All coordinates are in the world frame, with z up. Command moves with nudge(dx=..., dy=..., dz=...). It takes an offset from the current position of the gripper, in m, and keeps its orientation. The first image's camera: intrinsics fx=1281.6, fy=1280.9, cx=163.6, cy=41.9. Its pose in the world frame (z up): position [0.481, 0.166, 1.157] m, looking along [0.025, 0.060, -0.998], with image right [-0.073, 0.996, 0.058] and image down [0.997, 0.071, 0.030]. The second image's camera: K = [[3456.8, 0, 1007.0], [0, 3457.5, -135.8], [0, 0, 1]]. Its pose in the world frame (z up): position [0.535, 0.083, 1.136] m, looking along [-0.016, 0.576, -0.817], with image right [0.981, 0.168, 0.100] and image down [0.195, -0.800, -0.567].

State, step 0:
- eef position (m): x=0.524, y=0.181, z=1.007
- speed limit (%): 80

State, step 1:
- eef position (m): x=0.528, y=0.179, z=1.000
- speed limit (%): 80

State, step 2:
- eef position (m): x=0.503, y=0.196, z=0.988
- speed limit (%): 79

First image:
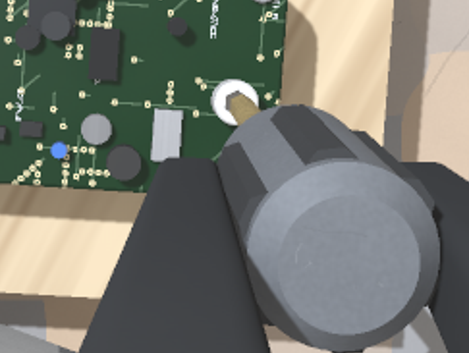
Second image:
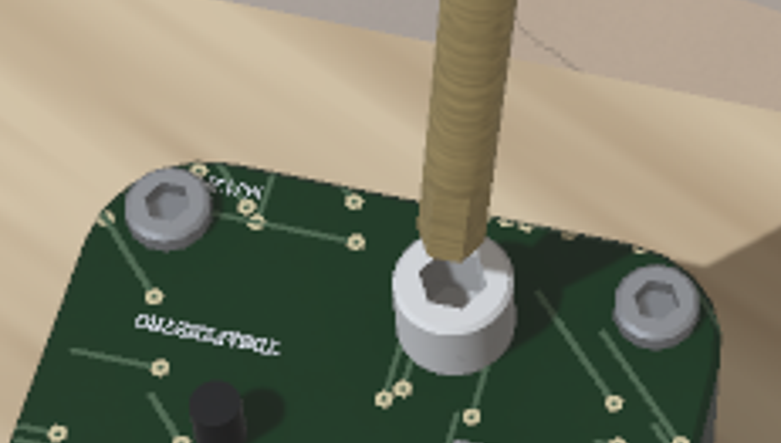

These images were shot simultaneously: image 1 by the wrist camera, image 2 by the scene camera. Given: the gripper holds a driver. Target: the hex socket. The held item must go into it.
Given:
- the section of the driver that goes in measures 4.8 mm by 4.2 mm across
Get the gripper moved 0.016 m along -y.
nudge(dx=0.000, dy=-0.016, dz=0.000)
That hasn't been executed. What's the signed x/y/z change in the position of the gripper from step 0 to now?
x=-0.021, y=0.015, z=-0.019
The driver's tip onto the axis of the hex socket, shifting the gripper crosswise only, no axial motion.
nudge(dx=0.000, dy=0.000, dz=0.000)
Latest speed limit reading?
79%
